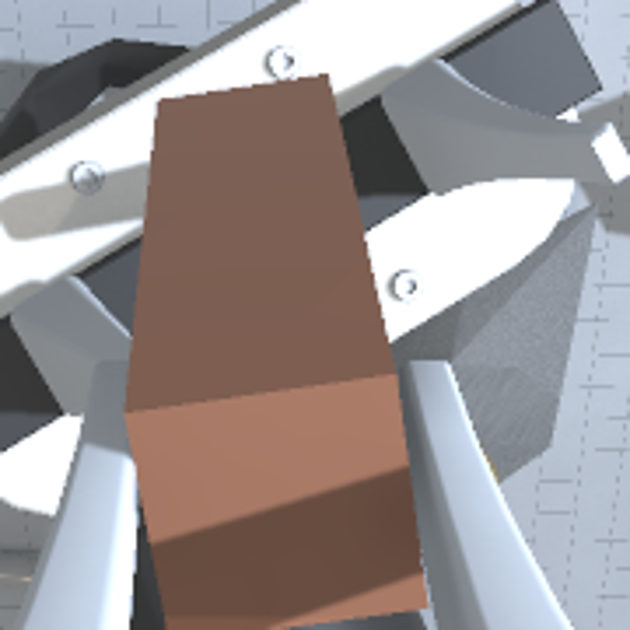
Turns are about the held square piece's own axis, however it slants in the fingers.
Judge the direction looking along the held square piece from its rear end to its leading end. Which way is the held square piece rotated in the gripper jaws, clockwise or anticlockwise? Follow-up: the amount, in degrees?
anticlockwise, 9°
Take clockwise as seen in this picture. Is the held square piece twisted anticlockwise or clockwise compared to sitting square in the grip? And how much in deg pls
anticlockwise, 9°
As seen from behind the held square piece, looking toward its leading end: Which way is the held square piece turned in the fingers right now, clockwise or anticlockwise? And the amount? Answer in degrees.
anticlockwise, 9°
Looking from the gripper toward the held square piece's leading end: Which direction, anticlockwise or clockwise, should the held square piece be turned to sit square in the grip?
clockwise
